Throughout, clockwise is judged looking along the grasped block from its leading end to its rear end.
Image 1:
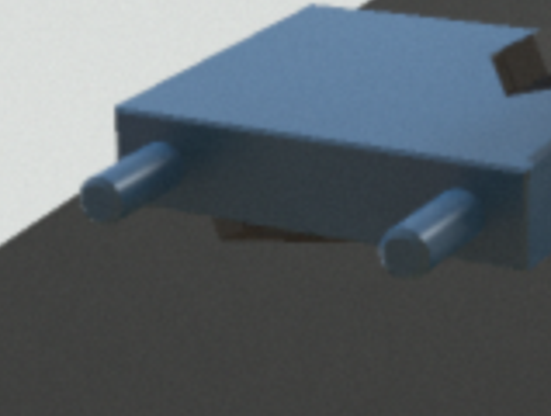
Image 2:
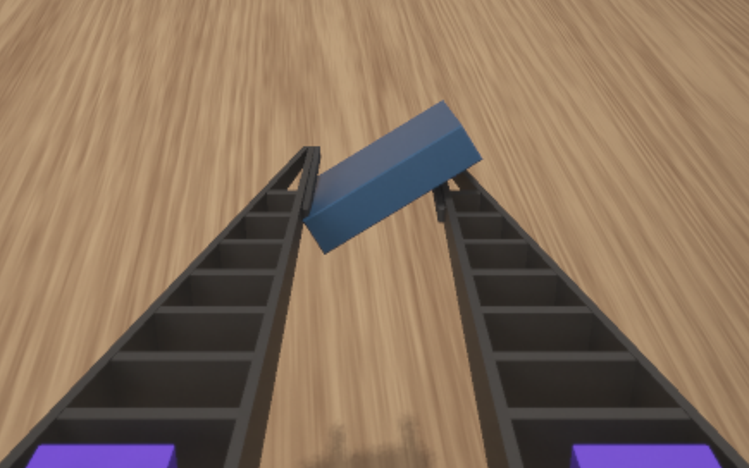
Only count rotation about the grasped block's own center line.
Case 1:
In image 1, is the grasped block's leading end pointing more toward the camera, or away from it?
toward
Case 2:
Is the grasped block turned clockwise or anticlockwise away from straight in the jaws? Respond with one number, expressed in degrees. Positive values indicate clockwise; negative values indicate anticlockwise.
32
